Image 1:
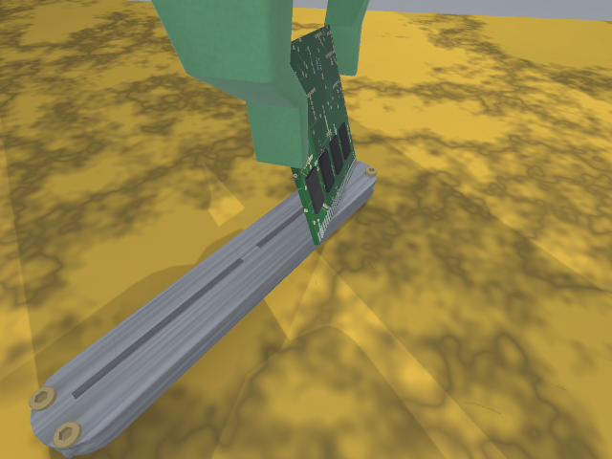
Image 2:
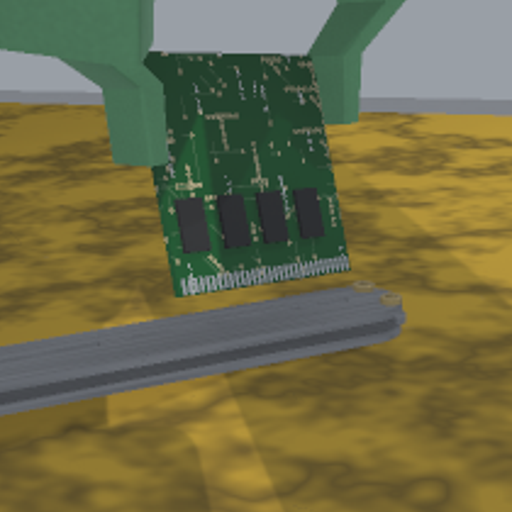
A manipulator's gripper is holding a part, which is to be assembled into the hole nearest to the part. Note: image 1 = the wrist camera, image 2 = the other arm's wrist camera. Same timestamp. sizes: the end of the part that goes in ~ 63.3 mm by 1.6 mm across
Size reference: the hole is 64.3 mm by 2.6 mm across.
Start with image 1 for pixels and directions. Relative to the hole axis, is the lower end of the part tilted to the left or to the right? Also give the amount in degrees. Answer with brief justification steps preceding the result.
Lower end at (339, 197)
50 mm back along its center line: (308, 65)
If it were straight, that would be at (355, 69)
The difference has a component of 47.8 px to the left
At about 3.19 px/mm, that's 47.8 / 3.19 = 15.0 mm
Its back end leans asin(15.0 / 50) = 17° that way, so its lower end points to the right
Final answer: 17° right
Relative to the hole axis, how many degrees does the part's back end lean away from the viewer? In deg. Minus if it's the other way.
12
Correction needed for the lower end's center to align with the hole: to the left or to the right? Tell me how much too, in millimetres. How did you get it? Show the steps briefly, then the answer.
Lower end at (339, 197), hole at (307, 205)
Gap along the axis ≈ 13.5 mm
Pushed straight in, it lands at (336, 221)
Its miss has a component of 29.6 px to the right
Scale that way ≈ 2.26 px/mm
Offset = 29.6 / 2.26 = 13.1 mm
Final answer: 13.1 mm left
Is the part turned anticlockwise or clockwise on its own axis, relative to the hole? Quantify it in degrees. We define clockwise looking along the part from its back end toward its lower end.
21° anticlockwise
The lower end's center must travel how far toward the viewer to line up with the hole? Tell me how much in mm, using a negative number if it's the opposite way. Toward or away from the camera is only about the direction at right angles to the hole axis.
-8.8
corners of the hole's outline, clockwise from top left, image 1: (255, 244), (345, 172), (349, 174), (260, 247)
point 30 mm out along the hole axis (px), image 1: (310, 148)
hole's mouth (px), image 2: (241, 317)
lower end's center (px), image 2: (268, 283)
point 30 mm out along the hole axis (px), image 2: (239, 207)
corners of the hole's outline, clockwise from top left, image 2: (129, 336), (344, 298), (349, 300), (132, 339)
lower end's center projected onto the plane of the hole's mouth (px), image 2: (269, 334)
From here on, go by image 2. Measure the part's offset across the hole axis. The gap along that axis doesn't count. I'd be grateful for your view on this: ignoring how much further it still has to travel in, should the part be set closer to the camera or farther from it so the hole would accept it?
farther
